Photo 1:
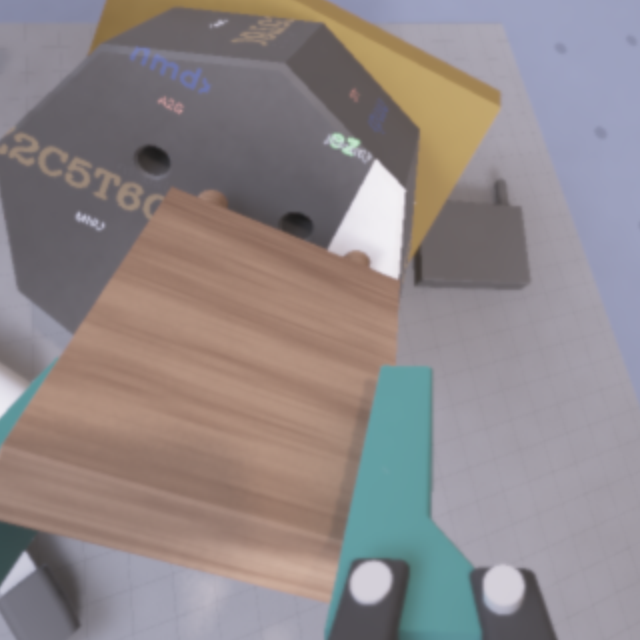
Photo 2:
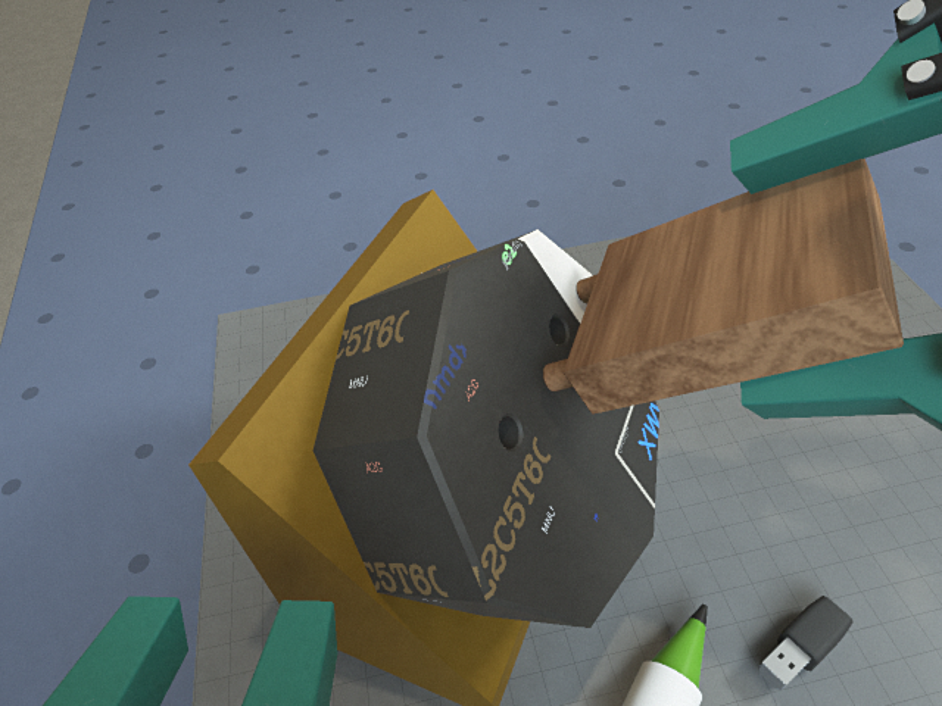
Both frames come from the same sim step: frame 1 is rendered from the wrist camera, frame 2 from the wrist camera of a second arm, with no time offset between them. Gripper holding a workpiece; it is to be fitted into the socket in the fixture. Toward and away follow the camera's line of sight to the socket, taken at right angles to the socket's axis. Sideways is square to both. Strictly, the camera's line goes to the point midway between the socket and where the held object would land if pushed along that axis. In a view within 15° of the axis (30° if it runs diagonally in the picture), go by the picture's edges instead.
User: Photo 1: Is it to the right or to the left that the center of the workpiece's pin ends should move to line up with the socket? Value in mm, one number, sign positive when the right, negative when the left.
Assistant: -16.2

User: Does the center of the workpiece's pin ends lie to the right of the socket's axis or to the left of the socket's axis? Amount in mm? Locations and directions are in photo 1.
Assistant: 16.2 mm right

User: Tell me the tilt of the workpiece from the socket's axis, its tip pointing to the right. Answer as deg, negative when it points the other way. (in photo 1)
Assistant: -6

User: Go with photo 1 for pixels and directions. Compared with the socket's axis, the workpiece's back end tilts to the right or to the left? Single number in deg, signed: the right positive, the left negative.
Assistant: +6

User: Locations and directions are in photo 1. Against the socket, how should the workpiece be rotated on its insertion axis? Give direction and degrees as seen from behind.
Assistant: Anticlockwise 2°

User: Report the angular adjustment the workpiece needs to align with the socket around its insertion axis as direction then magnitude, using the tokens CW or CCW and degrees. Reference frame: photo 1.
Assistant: CCW 2

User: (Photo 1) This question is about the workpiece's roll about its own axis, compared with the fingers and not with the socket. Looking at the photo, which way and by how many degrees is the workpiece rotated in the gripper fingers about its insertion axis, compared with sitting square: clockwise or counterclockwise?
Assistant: clockwise, 29°

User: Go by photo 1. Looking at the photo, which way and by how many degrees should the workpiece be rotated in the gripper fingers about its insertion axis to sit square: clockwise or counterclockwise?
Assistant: counterclockwise, 29°
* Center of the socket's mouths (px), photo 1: (226, 195)
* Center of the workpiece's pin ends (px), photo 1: (287, 231)
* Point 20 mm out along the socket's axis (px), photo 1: (190, 242)
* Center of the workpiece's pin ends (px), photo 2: (566, 332)
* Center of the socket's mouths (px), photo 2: (536, 378)
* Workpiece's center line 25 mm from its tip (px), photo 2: (656, 305)
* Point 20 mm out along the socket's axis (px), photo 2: (606, 365)
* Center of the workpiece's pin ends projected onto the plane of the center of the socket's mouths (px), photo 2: (557, 334)
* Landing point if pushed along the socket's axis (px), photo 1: (290, 225)

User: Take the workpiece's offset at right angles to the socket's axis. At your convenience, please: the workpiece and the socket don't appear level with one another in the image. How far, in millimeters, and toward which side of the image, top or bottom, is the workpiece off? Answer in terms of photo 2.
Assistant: Toward the top, 9.8 mm

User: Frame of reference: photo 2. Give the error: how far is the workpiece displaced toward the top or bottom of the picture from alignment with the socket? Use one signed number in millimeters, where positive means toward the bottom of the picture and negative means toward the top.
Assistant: -9.8 mm
